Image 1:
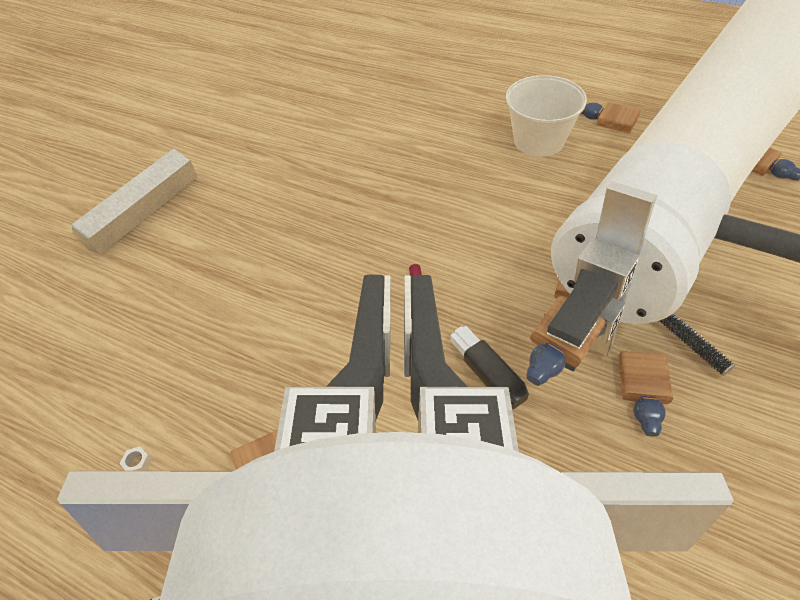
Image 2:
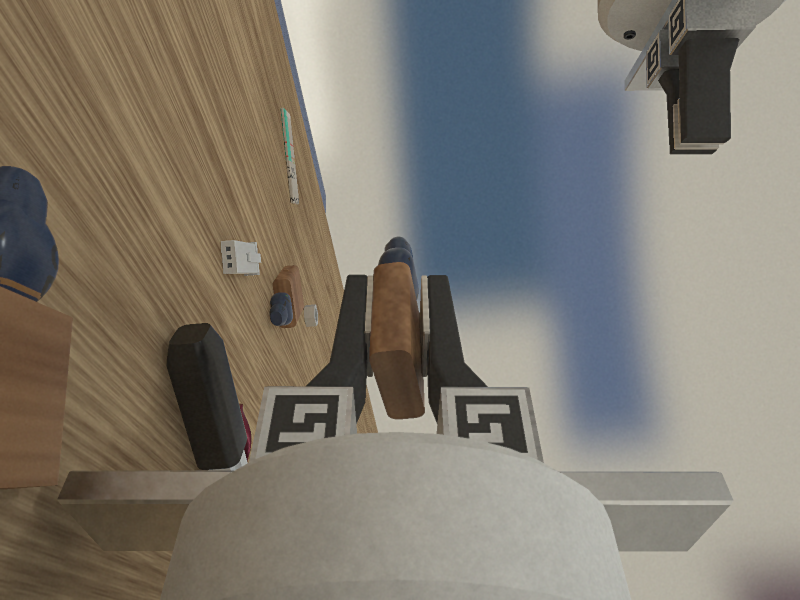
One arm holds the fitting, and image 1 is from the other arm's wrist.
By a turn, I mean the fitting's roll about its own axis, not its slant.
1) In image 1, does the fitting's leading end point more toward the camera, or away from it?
toward

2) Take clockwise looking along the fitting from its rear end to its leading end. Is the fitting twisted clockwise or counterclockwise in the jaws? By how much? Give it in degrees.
counterclockwise, 10°
